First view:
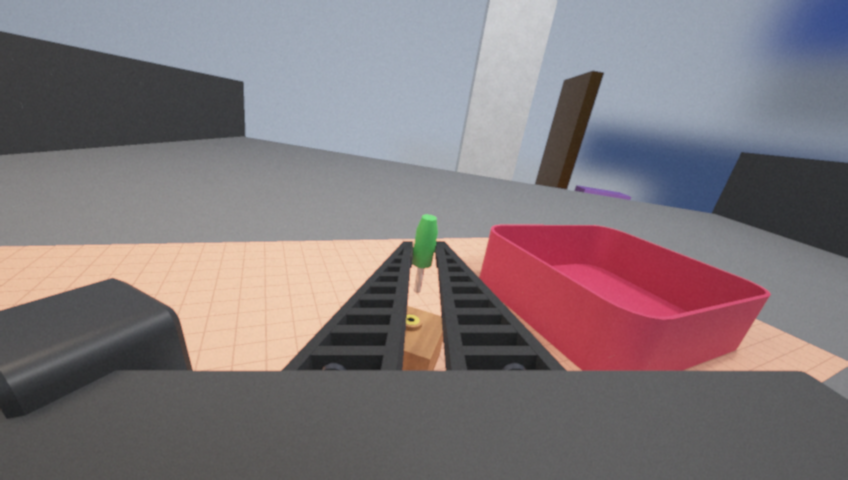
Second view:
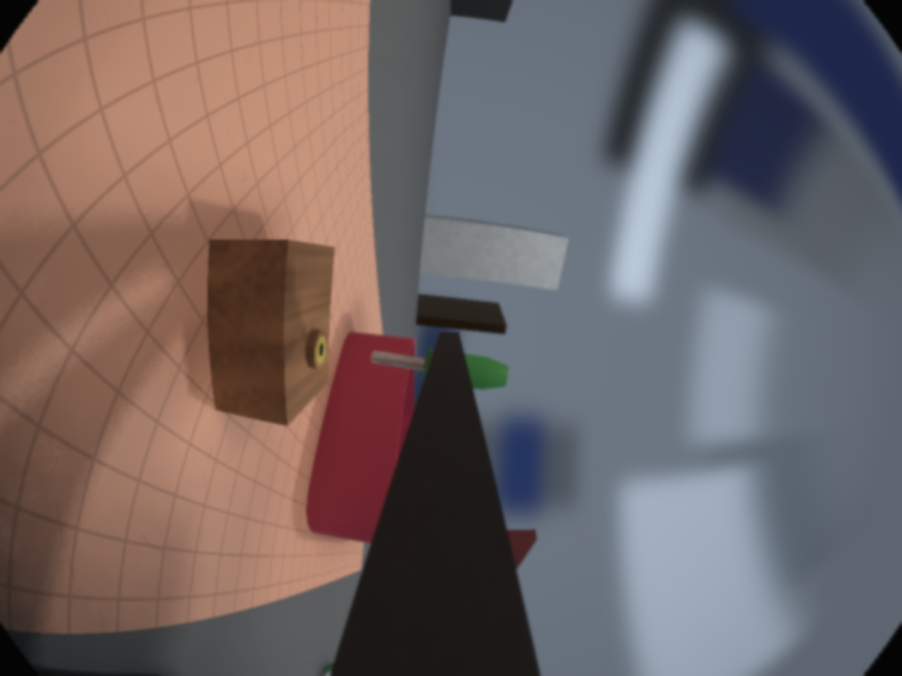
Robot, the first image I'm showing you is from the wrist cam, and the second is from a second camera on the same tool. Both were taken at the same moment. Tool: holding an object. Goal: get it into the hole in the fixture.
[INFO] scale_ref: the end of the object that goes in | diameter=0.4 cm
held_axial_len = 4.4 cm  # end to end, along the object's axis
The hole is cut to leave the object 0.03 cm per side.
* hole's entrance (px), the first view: [411, 319]
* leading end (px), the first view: [417, 291]
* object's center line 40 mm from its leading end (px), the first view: [428, 224]
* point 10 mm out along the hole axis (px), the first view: [413, 304]
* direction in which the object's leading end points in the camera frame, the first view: [-0.15, 0.89, 0.43]
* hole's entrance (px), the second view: [321, 349]
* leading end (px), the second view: [372, 356]
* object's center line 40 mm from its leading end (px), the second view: [495, 374]
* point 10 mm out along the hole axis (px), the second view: [349, 353]
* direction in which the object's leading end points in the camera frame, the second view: [-0.99, -0.14, 0.04]
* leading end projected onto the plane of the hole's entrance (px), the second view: [321, 350]
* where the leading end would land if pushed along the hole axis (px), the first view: [412, 319]
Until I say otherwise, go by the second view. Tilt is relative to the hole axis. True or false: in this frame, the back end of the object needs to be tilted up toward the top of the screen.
True
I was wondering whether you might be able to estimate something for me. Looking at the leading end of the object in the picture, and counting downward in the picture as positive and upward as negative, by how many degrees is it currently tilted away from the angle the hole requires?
-2°
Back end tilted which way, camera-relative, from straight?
Toward the camera.
